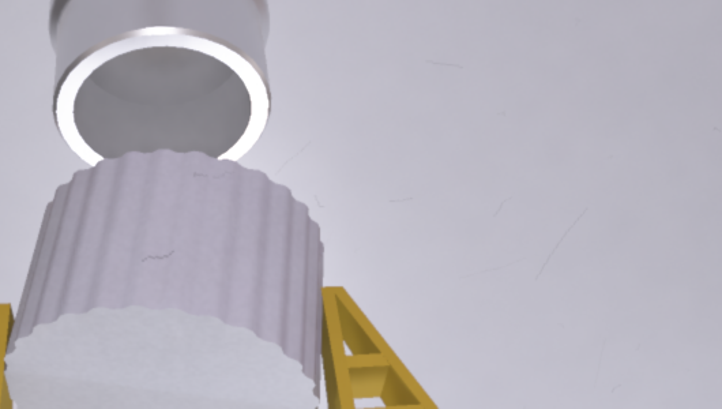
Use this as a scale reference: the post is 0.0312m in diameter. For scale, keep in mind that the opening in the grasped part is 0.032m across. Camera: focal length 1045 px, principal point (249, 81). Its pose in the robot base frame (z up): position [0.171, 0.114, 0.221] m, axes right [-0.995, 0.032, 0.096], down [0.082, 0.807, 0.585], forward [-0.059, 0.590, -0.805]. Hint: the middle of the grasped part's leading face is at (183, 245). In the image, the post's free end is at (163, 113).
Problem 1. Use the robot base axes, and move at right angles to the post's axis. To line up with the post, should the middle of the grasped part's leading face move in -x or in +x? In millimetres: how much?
+x, 2 mm
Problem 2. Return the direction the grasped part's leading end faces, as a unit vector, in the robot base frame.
[-0.17, -0.12, -0.98]
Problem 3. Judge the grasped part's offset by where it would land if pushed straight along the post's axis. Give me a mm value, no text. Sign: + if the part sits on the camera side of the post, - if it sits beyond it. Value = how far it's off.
-2
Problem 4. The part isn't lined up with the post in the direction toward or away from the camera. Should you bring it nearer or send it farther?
Nearer
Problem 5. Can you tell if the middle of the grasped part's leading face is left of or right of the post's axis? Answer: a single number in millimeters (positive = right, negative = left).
+2
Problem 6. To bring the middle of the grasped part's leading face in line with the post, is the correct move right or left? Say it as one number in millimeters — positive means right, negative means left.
-2
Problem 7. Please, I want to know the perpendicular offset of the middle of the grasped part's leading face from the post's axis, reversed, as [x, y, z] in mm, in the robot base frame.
[1.9, -1.8, 0.2]
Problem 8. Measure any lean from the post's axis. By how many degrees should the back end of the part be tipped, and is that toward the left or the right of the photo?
9°, toward the right.
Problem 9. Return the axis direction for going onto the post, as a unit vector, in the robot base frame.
[-0.02, -0.13, -0.99]
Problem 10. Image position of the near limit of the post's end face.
(159, 33)
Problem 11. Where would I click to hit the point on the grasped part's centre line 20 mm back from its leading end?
(162, 384)
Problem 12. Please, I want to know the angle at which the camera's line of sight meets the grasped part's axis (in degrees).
53 degrees
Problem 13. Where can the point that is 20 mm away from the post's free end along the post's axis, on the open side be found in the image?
(167, 223)
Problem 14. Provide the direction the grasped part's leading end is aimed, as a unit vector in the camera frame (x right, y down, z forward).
[0.07, -0.69, 0.72]
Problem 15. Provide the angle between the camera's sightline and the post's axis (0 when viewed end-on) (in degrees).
45 degrees
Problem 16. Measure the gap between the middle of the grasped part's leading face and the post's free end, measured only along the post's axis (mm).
22 mm
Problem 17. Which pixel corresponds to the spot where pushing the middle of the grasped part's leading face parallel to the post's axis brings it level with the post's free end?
(177, 120)
